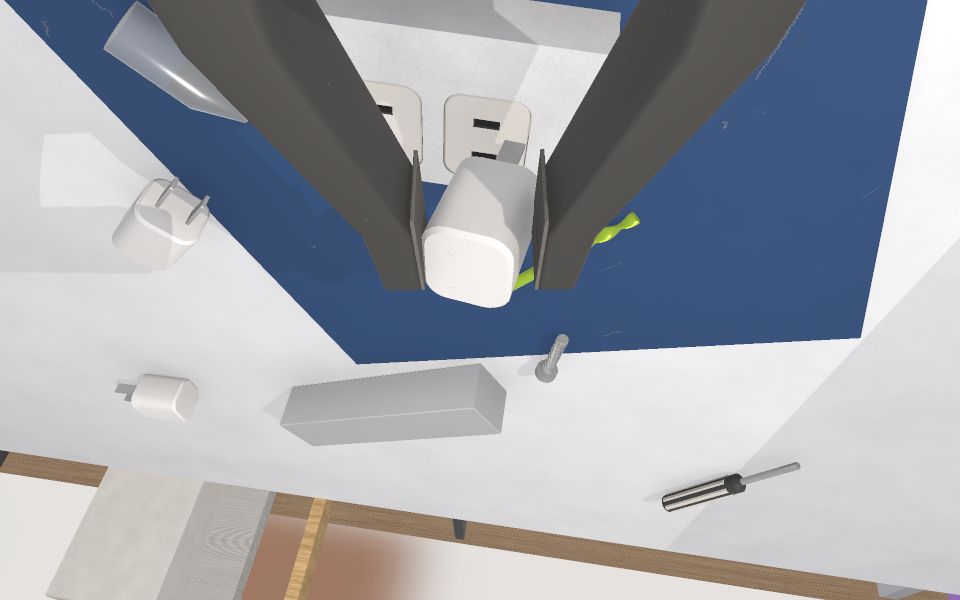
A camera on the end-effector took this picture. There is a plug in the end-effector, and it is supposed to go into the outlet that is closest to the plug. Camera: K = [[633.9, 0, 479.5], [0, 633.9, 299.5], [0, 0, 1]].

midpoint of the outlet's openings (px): (485, 141)
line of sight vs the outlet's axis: 41.9°
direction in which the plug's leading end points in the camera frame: [0.29, -0.73, 0.62]
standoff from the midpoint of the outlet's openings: 5 mm
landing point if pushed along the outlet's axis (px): (515, 150)
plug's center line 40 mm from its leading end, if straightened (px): (496, 264)
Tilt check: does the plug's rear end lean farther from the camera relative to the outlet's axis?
no
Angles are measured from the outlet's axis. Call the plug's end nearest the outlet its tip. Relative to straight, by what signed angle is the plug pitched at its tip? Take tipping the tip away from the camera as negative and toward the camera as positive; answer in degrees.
-4.6°
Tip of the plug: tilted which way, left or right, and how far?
9.0° to the right
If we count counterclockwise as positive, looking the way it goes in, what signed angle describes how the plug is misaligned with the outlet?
2.8°
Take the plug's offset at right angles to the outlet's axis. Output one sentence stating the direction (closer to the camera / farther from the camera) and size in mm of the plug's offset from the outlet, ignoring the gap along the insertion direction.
The plug is 1 mm farther from the camera.
